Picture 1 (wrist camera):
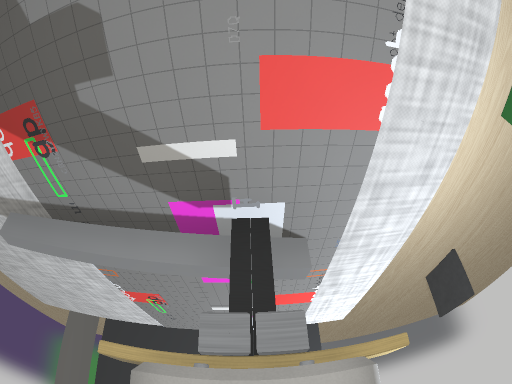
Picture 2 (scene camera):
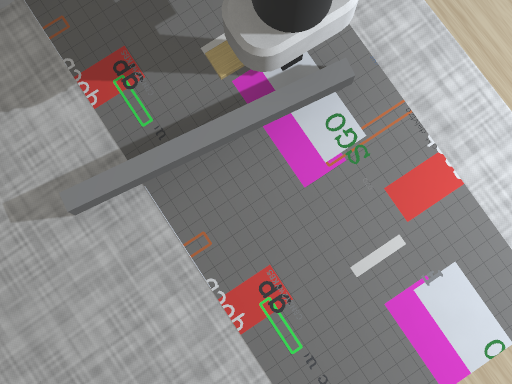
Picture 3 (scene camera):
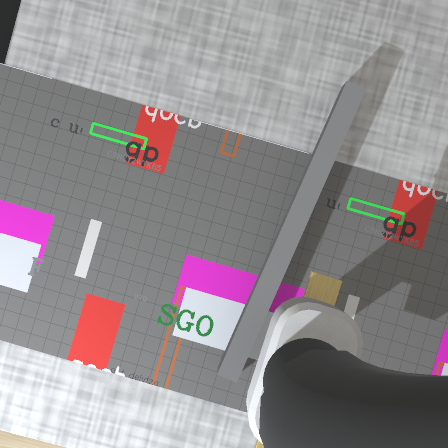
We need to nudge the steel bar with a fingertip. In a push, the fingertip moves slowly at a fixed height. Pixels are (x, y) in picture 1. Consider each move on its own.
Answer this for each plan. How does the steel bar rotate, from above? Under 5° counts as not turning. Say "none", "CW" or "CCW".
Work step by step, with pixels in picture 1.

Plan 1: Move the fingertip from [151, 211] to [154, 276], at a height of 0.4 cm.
Center of mass: [123, 248]
Looking along the push, its line passes 2.0 cm left of the center of mass.
Pushing on the left turns it clockwise.
Answer: CW

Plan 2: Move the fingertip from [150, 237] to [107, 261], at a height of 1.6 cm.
Center of mass: [123, 248]
The line of the push goes through the center of mass.
That leaves almost no lever to turn it.
Answer: none
